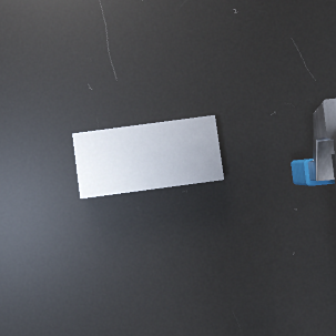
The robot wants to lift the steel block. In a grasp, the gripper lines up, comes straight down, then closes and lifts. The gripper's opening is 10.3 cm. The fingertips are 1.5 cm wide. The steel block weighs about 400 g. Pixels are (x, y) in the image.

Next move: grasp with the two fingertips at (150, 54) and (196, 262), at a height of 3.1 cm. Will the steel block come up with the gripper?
No.
